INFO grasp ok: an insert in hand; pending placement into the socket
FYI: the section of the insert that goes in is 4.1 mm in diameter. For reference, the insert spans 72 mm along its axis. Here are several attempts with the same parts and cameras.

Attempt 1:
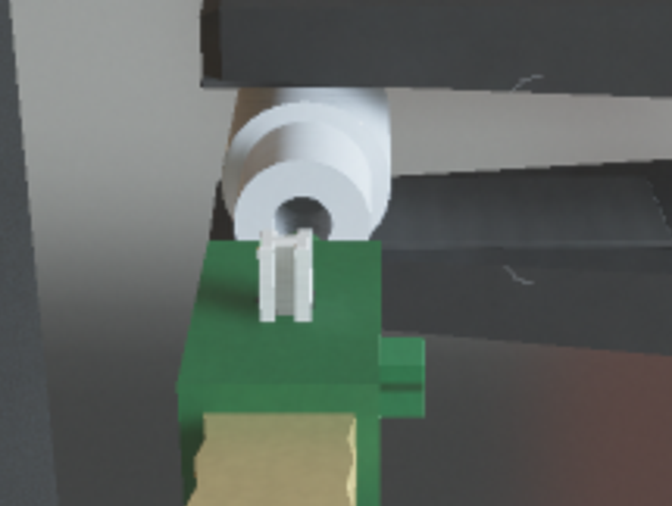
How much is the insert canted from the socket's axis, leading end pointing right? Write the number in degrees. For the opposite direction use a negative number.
0
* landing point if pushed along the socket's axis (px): [303, 224]
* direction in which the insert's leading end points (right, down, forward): [0.00, -0.46, 0.89]

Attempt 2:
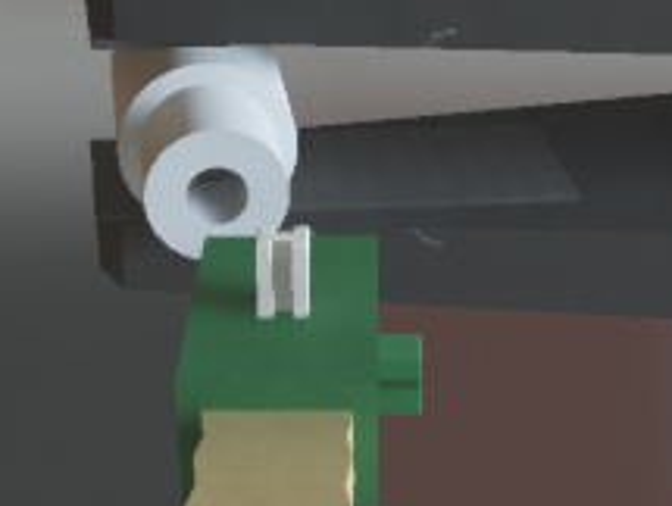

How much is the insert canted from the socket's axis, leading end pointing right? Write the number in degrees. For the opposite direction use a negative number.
8
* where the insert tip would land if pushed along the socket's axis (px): [296, 248]
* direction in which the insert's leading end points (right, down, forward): [0.00, -0.47, 0.88]

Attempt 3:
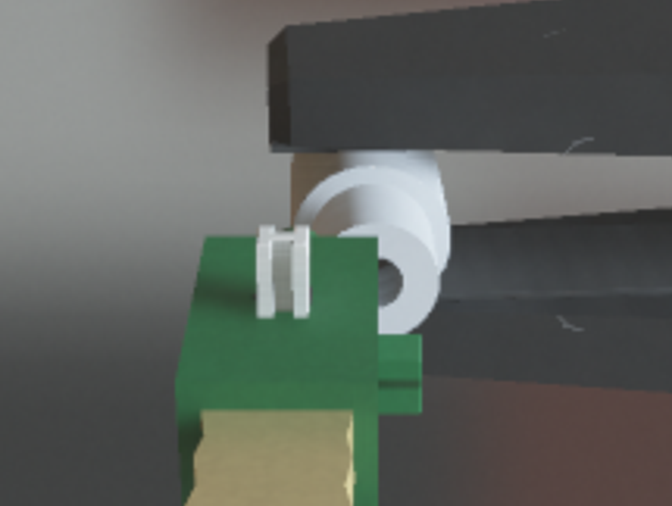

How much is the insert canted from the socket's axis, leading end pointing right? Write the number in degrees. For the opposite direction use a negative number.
2
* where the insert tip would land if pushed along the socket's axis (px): [296, 190]
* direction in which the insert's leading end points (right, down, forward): [0.00, -0.47, 0.88]

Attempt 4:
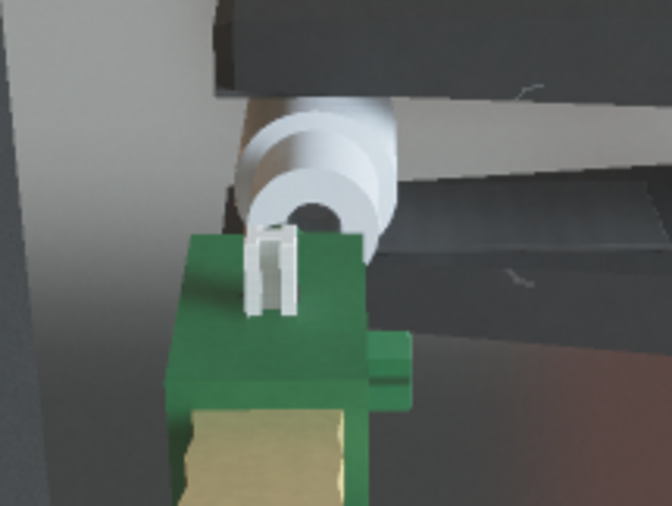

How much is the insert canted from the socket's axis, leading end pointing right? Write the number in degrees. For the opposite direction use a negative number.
-1
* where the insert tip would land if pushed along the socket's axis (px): [287, 193]
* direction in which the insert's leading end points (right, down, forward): [-0.02, -0.47, 0.88]

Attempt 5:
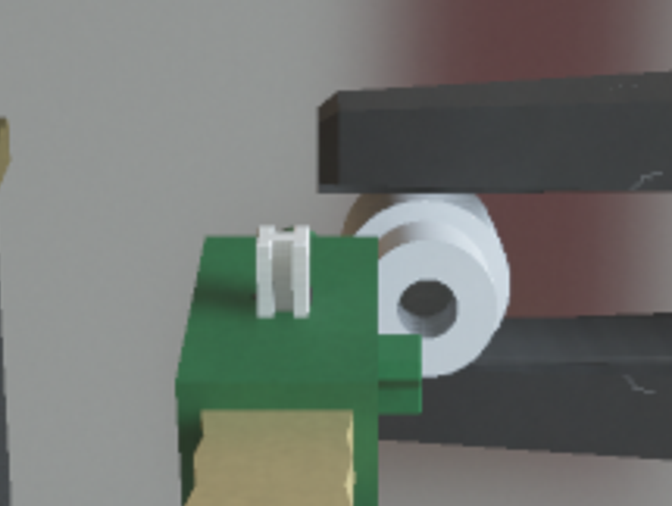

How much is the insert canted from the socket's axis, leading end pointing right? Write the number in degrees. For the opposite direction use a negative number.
0
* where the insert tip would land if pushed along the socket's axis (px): [297, 247]
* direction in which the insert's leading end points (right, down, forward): [0.00, -0.47, 0.88]

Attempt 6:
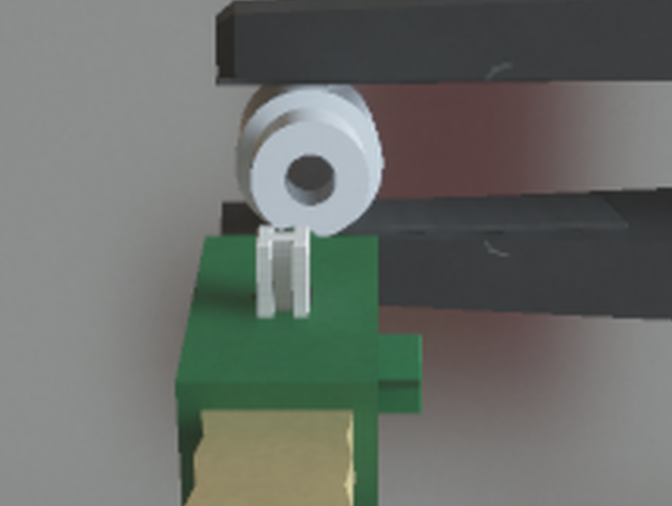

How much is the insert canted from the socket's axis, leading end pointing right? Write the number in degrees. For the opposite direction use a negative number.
3
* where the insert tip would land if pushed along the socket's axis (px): [294, 182]
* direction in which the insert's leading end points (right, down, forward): [0.00, -0.47, 0.88]

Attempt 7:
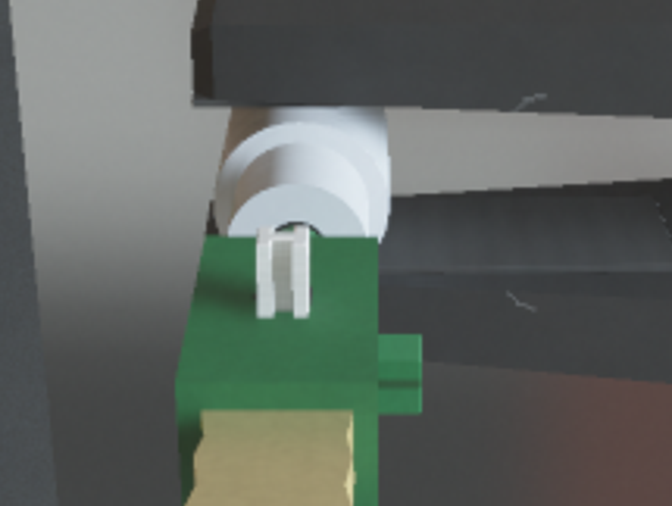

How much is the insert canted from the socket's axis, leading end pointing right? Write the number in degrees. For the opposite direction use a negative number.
0
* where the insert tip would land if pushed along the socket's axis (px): [297, 250]
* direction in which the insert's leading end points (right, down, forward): [0.00, -0.47, 0.88]

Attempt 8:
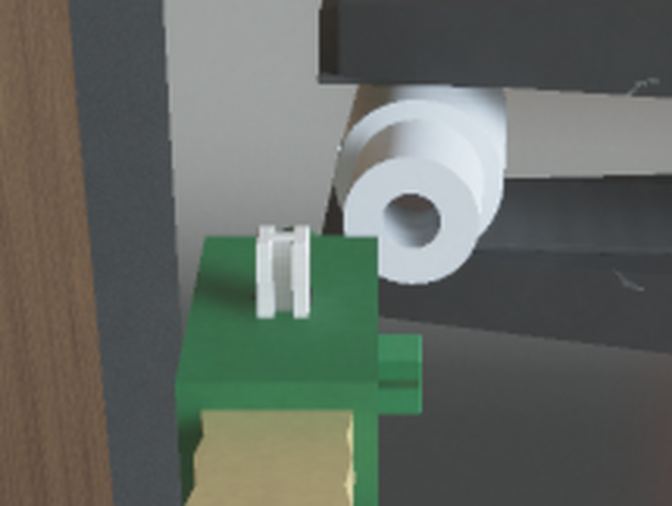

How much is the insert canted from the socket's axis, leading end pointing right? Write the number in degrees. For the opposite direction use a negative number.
-5
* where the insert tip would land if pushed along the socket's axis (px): [308, 214]
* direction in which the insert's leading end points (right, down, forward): [0.00, -0.47, 0.88]
